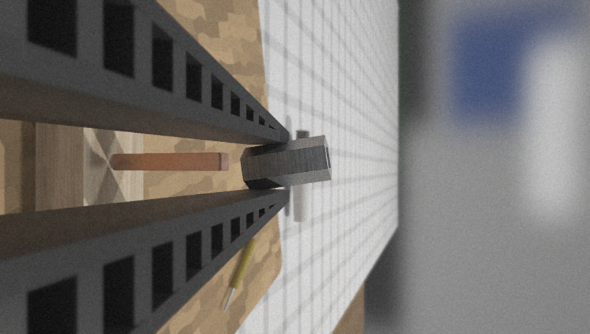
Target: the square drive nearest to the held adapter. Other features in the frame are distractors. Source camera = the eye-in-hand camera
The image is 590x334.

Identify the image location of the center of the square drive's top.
(225,161)
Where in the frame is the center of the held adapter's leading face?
(247,169)
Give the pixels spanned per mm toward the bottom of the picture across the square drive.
2.9
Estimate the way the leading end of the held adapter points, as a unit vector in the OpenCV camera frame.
[-0.97, 0.15, 0.18]
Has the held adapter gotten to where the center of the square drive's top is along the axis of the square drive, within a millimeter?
no
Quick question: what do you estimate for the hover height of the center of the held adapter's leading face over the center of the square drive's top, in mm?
9.0
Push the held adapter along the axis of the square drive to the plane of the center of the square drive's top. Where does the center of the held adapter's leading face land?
(223,169)
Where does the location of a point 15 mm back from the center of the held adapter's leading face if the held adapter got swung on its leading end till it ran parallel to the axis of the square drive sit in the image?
(289,169)
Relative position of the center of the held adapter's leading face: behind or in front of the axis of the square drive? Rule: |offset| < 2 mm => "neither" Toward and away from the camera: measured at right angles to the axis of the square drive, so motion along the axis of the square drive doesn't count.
neither
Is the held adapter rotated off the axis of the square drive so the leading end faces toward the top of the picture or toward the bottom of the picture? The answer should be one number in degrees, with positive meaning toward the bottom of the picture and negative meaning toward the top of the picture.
9
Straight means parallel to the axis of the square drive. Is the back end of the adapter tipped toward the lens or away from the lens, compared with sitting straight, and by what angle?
Away from the lens, 9°
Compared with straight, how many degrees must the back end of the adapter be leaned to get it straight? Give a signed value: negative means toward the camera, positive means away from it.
-9°
